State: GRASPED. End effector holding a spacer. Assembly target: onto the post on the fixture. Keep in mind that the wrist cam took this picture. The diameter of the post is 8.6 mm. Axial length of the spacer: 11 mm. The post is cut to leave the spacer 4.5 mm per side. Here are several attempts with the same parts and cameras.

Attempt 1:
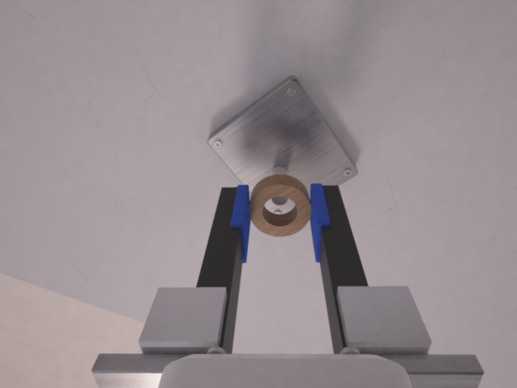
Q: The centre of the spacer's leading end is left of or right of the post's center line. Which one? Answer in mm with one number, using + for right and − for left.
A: 0.0
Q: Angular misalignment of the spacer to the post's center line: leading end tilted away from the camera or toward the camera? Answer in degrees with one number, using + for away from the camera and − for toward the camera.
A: 0
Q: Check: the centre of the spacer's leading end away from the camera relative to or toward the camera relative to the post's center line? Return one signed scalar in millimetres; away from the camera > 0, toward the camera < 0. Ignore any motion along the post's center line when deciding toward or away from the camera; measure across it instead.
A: 0.0
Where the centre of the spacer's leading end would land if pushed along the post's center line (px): (279,198)
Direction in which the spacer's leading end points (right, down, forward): [0.03, -0.50, 0.87]

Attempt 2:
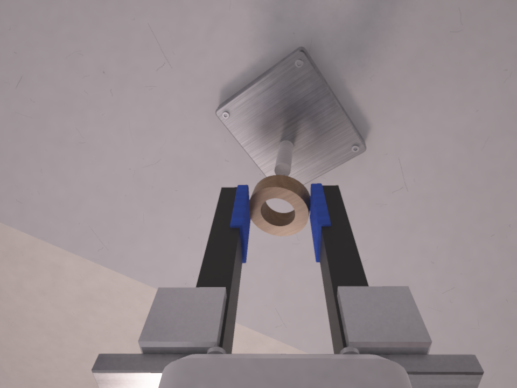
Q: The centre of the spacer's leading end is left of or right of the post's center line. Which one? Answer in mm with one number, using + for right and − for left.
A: 1.8
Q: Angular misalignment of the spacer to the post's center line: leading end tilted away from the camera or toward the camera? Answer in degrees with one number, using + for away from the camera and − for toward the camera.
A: -3
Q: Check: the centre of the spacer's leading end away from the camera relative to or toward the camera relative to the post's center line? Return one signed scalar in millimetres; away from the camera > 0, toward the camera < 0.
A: 11.4
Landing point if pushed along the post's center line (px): (283,189)
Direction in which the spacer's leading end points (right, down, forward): [0.21, -0.56, 0.80]

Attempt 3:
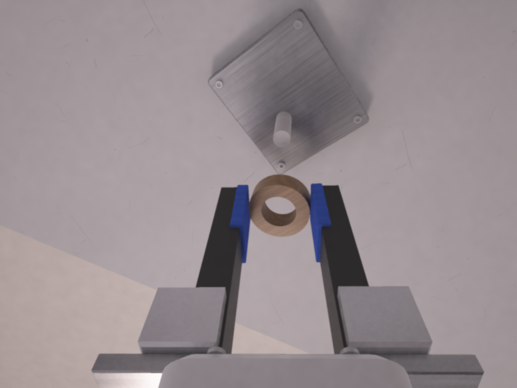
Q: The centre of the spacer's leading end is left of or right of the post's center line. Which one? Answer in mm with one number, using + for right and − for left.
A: 2.8
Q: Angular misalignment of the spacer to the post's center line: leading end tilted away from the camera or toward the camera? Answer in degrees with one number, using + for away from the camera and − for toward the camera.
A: -1
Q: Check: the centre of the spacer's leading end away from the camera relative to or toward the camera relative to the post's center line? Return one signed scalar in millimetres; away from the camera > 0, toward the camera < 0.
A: 32.2
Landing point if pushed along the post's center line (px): (281,195)
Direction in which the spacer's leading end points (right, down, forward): [0.17, -0.50, 0.85]

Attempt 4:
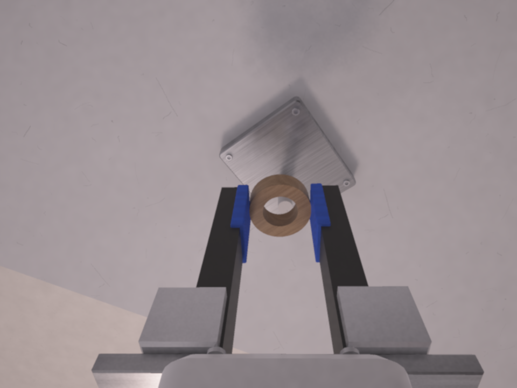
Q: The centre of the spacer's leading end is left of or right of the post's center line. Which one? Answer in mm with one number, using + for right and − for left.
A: -3.2
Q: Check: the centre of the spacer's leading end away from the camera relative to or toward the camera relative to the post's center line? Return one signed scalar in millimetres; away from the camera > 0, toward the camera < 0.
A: -16.1
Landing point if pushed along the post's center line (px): (279,183)
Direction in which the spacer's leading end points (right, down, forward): [0.00, -0.50, 0.87]

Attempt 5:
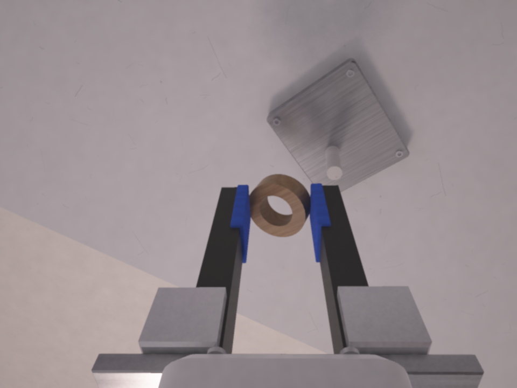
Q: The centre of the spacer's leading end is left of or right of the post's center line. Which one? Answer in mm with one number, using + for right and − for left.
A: -27.2
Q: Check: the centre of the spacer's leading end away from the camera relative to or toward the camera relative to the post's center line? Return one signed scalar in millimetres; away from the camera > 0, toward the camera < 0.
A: 4.7
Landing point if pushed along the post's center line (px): (286,179)
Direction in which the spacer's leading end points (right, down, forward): [0.38, -0.47, 0.80]

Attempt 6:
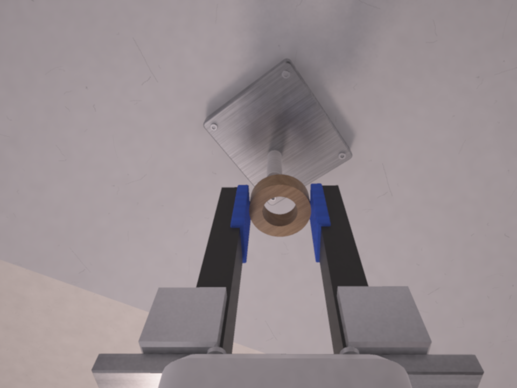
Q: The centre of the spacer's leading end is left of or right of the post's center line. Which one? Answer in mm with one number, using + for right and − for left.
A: 2.8
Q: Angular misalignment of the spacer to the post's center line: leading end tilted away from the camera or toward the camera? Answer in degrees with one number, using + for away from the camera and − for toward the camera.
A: 0
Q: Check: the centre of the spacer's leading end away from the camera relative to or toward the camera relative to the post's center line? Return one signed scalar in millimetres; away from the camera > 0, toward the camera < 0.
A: 7.5
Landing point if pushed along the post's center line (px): (279,191)
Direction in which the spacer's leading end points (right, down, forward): [0.03, -0.50, 0.87]

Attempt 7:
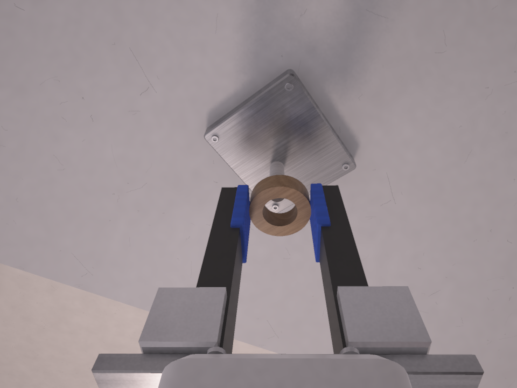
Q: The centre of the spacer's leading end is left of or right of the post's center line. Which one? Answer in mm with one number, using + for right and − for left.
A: 1.3
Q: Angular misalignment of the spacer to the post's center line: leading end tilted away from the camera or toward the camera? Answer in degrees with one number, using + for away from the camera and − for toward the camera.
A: 0
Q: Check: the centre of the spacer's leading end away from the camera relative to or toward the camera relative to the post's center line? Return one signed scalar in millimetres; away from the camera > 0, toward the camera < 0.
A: 1.3
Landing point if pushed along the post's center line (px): (279,197)
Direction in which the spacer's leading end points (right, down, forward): [0.03, -0.55, 0.83]
